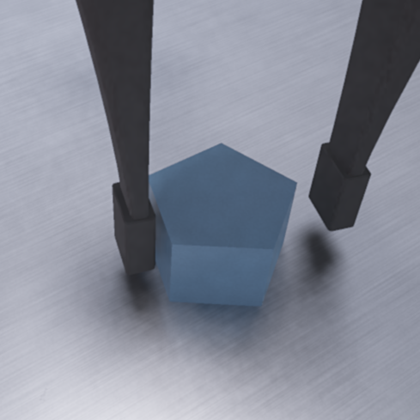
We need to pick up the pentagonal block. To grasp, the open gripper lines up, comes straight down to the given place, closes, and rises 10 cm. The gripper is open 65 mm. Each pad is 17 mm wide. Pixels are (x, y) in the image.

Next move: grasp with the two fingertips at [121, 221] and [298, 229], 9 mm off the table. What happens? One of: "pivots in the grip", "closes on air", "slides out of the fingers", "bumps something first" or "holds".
holds
